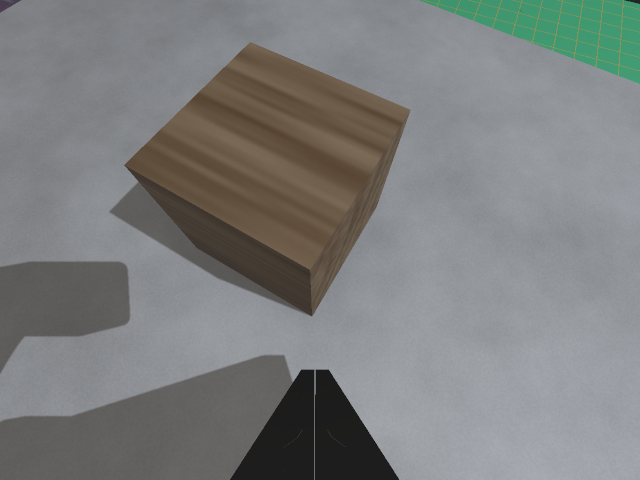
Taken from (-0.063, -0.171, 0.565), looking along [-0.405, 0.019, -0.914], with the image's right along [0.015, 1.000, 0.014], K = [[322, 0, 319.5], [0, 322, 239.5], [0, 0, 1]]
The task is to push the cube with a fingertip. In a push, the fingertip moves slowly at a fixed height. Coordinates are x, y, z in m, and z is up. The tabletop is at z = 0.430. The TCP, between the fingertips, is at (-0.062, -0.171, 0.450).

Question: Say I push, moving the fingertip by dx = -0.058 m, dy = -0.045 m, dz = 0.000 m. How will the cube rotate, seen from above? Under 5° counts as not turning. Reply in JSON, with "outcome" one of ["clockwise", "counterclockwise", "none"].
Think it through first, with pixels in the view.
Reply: The push goes from (314, 385) to (199, 225).
In the view, it goes mostly up.
The center of mass is at (283, 191). Projected to the push's height, it's at (286, 204).
The push's line passes left of the center of mass.
Pushing up, left of the center of mass, turns it clockwise.
Answer: {"outcome": "clockwise"}
